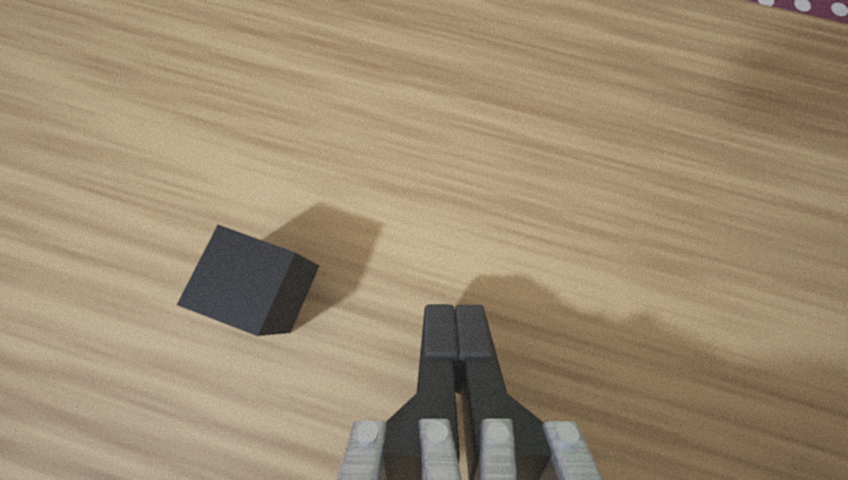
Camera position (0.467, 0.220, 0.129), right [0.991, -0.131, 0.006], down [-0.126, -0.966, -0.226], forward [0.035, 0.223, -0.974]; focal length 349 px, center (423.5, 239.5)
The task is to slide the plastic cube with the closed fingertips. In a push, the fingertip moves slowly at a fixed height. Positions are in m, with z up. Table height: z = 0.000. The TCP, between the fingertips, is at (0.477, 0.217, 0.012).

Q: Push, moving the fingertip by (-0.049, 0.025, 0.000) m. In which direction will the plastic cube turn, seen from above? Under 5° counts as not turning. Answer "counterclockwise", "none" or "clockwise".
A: counterclockwise

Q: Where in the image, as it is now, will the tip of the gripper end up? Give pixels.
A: (296, 268)

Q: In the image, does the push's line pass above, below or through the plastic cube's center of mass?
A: Above it
